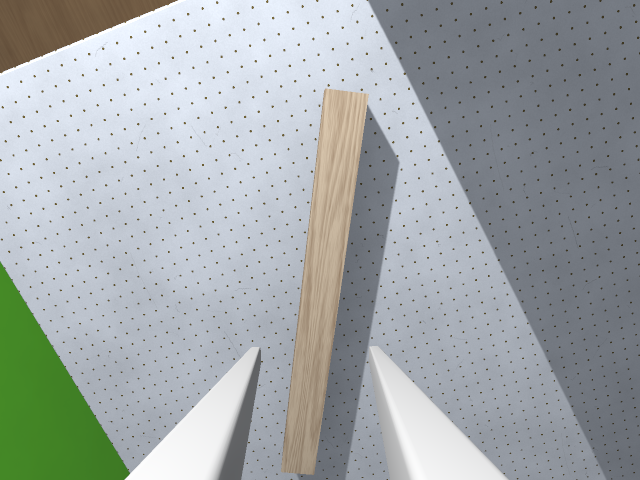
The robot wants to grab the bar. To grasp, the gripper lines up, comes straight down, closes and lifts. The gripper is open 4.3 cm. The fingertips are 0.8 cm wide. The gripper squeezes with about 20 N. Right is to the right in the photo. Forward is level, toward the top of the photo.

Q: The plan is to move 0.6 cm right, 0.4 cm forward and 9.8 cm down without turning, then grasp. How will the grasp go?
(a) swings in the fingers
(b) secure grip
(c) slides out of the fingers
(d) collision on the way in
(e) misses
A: b

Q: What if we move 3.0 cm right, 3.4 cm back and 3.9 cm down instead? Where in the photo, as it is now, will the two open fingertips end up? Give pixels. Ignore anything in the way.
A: (331, 370) and (415, 369)

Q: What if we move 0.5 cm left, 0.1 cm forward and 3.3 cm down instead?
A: (258, 314) and (349, 313)

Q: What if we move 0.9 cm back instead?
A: (261, 374) and (368, 373)

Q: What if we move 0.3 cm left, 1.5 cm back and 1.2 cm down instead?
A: (258, 370) and (357, 369)
